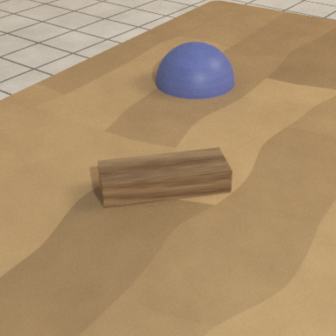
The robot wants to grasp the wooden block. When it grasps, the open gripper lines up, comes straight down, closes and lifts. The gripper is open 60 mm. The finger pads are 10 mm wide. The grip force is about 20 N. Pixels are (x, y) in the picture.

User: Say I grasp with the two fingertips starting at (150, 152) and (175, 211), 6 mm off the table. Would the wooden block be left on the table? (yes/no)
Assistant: no
